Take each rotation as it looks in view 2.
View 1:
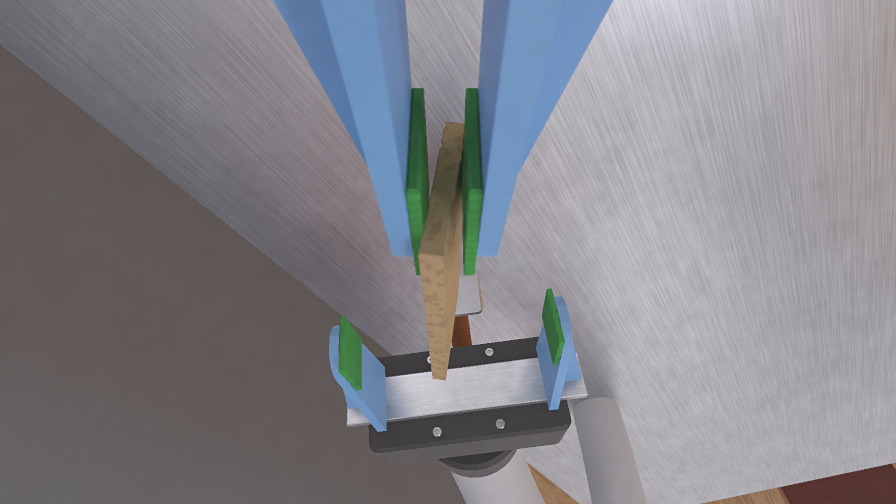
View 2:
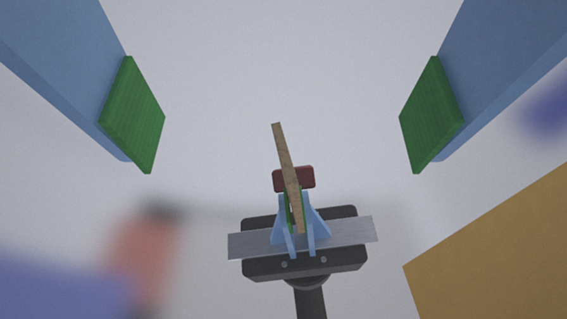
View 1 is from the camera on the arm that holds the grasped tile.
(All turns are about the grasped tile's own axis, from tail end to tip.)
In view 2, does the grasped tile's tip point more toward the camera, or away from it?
toward
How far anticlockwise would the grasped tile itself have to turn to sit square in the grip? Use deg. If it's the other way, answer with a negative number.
-8
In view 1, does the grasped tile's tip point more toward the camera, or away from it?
away
